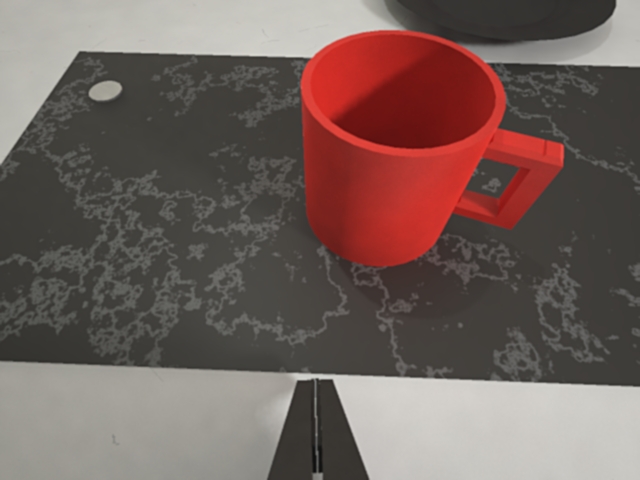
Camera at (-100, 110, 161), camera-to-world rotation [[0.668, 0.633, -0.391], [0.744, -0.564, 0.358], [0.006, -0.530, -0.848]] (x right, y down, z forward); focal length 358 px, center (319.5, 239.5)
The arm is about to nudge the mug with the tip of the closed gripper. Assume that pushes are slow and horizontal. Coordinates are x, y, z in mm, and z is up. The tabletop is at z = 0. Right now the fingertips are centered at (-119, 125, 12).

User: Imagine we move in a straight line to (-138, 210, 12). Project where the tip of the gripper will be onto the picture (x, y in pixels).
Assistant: (417, 235)

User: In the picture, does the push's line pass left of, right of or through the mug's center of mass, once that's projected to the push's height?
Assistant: Right of it

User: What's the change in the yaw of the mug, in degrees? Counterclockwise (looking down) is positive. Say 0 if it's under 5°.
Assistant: 13
